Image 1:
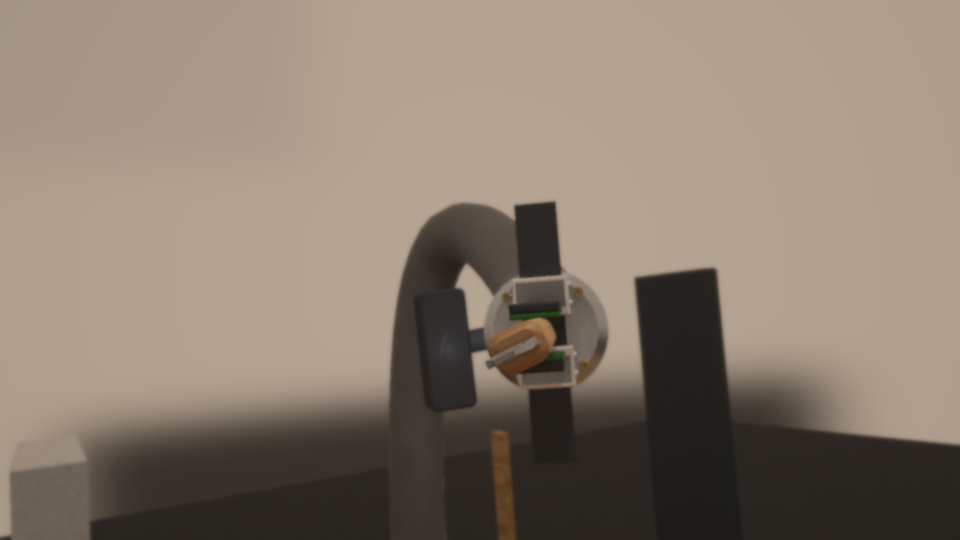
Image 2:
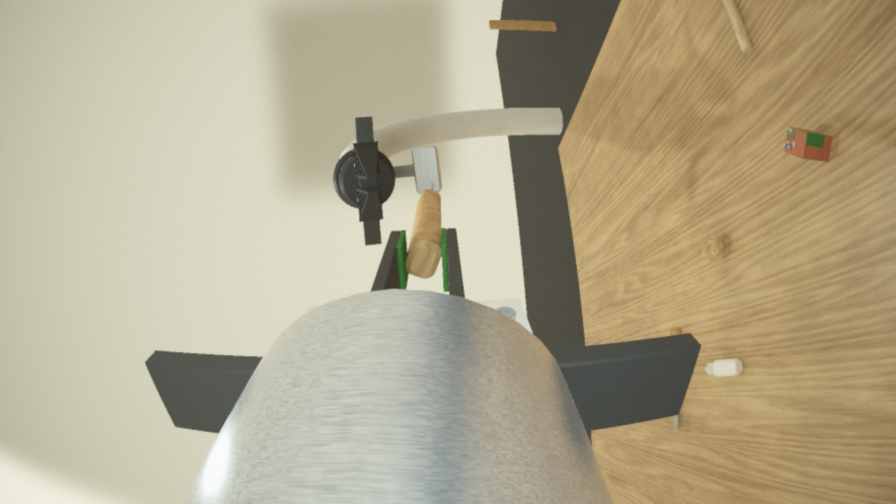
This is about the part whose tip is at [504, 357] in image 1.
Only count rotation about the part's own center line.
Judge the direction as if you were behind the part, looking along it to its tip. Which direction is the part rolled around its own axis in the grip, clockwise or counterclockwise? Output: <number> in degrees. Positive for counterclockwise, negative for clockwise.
-22
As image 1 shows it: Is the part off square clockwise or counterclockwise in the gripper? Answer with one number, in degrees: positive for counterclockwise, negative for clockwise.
22
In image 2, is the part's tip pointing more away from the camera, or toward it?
Away
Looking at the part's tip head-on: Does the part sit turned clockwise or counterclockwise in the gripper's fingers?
Counterclockwise
